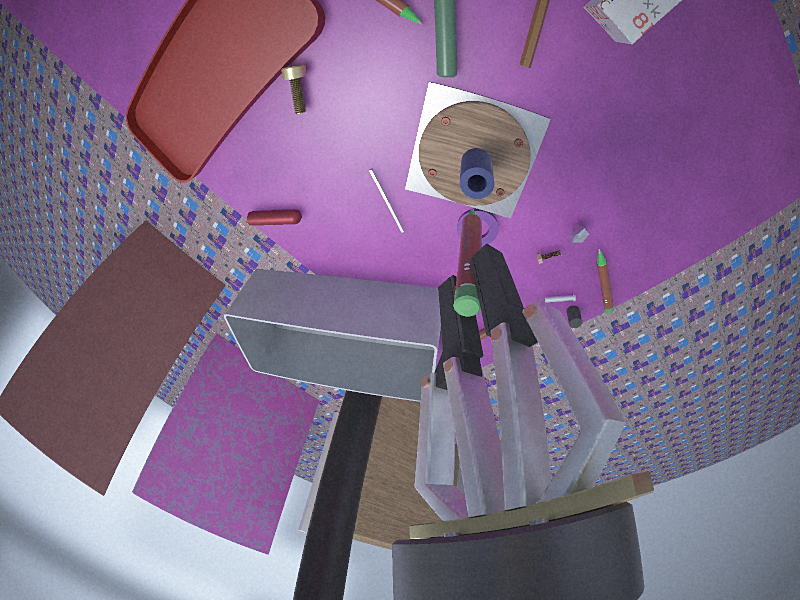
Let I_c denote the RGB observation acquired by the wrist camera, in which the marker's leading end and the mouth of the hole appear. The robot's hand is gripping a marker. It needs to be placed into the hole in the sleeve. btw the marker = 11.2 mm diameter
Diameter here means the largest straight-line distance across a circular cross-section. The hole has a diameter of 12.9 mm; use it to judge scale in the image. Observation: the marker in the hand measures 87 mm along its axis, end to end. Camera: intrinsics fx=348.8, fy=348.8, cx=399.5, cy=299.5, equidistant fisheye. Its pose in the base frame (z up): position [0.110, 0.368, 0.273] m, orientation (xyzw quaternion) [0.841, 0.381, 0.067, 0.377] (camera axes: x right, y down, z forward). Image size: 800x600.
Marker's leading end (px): (472, 209)
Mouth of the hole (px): (477, 183)
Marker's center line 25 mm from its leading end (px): (471, 230)
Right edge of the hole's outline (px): (486, 183)
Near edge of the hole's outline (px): (477, 175)
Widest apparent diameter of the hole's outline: 19 px
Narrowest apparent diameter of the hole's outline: 17 px
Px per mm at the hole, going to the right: 1.5
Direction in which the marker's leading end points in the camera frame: [0.19, -0.66, 0.73]
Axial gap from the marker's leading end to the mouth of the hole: 35.4 mm
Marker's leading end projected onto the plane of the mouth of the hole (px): (472, 185)
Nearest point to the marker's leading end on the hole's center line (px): (477, 208)
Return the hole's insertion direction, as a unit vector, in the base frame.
[0.00, 0.00, -1.00]
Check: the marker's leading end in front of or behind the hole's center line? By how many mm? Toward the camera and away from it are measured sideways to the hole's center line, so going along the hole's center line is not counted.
1.1 mm behind
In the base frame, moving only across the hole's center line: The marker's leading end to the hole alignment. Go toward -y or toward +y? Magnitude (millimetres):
3.2 mm +y
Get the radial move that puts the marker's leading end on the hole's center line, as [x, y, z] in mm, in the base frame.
[1.1, 3.2, 0.0]
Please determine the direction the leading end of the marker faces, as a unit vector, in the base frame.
[0.04, -0.02, -1.00]
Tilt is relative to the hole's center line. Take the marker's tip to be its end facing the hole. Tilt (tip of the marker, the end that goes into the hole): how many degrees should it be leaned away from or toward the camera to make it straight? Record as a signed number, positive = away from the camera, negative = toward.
-2°
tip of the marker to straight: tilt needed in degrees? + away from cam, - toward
-2°
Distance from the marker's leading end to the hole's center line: 3.4 mm
